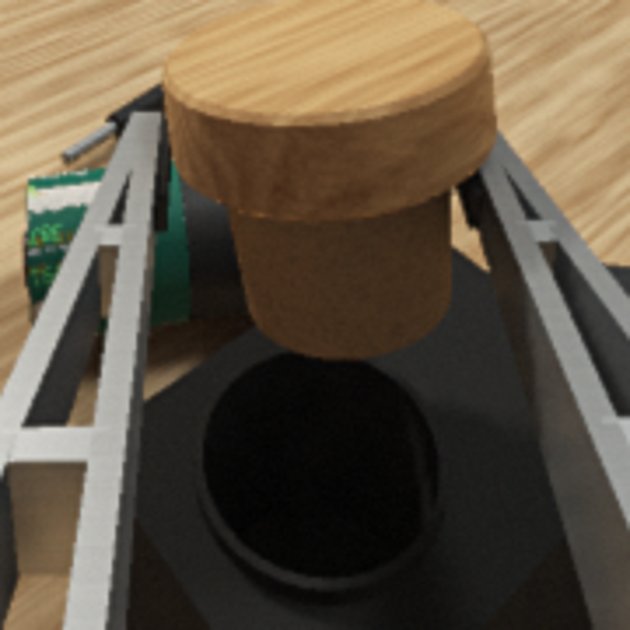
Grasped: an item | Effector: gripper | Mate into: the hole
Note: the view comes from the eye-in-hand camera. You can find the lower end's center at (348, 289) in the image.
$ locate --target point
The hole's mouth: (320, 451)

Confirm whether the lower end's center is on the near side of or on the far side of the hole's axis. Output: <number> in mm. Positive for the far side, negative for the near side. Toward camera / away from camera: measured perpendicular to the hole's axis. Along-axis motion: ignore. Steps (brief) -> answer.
Lower end at (348, 289), hole at (320, 451)
Gap along the axis ≈ 19.6 mm
Pushed straight in, it lands at (343, 386)
Its miss has a component of 66.6 px to the far side
Scale that way ≈ 6.1 px/mm
Offset = 66.6 / 6.1 = 10.9 mm
Final answer: 10.9
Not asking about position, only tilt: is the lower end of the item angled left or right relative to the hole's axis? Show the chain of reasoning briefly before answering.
Lower end at (348, 289)
30 mm back along its center line: (328, 98)
If it were straight, that would be at (357, 121)
The difference has a component of 30.9 px left
At about 7.08 px/mm, that's 30.9 / 7.08 = 4.4 mm
Its upper end leans asin(4.4 / 30) = 8° that way, so its lower end points right
Final answer: right
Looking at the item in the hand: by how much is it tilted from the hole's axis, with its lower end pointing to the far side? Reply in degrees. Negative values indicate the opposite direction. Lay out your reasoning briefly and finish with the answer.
If it were straight, the item would be seen about 44° from end-on
It's seen about 56° from end-on
Its upper end leans 56 - 44 = 12° to the far side, so its lower end points to the near side
Final answer: -12
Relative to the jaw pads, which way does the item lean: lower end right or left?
right
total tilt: 14°
